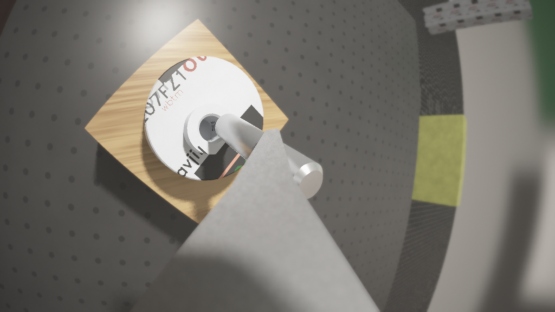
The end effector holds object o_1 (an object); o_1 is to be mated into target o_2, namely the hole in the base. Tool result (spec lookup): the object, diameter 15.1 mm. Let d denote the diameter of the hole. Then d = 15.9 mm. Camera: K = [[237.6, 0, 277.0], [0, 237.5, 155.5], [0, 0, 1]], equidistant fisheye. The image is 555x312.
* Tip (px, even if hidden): [226, 125]
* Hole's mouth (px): [212, 128]
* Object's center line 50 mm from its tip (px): [276, 160]
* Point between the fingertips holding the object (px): [277, 156]
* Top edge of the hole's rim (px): [210, 115]
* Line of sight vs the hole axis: 18°
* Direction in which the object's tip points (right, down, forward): [-0.56, -0.38, 0.73]
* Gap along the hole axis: 10.8 mm
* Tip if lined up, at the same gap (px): [218, 127]
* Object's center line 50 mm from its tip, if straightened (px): [275, 117]
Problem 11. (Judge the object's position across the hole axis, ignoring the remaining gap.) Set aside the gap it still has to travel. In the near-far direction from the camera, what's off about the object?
It's too far from the camera.
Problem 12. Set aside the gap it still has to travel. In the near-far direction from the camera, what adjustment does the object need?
Move it nearer the camera.
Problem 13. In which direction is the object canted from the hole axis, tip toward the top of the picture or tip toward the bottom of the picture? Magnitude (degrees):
Up, 20°
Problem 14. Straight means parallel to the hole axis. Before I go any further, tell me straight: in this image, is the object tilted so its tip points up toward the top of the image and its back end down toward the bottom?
Yes
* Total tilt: 20°
